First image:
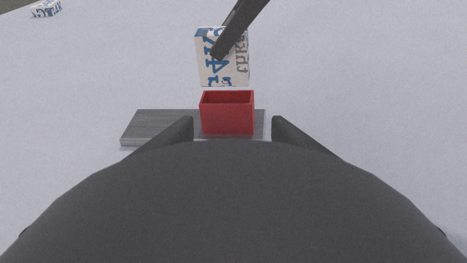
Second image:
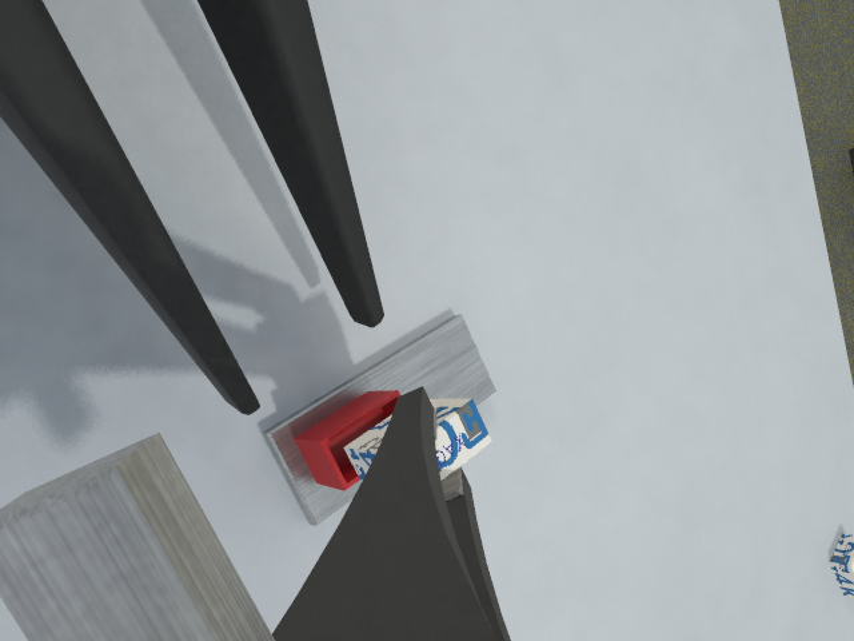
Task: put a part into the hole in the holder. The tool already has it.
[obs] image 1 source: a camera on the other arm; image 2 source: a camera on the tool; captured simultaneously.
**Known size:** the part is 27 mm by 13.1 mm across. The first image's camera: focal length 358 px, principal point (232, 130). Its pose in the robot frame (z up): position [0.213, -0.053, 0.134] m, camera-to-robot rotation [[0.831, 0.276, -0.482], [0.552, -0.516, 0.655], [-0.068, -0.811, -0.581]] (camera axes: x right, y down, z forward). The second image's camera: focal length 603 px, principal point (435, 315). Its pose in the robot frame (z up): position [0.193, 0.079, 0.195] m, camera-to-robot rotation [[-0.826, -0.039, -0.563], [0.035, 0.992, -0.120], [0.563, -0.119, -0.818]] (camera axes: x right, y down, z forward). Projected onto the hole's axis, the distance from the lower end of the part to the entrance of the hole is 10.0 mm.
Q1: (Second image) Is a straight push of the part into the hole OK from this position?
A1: Yes. It's lined up and straight, so guide it straight in.
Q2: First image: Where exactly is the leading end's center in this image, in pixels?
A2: (225, 81)
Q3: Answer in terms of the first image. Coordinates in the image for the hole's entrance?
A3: (226, 96)
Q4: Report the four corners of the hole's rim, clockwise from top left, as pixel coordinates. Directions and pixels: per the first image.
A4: (205, 91), (251, 90), (249, 102), (201, 103)
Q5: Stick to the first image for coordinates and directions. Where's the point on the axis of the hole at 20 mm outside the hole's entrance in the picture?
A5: (224, 65)
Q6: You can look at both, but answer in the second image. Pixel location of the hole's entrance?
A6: (373, 438)
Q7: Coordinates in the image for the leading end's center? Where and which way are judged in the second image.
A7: (388, 441)
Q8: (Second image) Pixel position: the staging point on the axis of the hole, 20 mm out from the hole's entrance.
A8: (407, 442)
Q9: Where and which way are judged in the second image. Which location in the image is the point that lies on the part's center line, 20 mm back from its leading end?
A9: (426, 445)
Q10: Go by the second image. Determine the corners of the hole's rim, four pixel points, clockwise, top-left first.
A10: (326, 443), (397, 396), (415, 434), (347, 483)
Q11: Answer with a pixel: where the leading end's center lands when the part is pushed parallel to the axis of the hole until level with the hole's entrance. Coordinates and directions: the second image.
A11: (372, 439)
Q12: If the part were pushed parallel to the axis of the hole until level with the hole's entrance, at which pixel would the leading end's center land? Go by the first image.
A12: (227, 96)
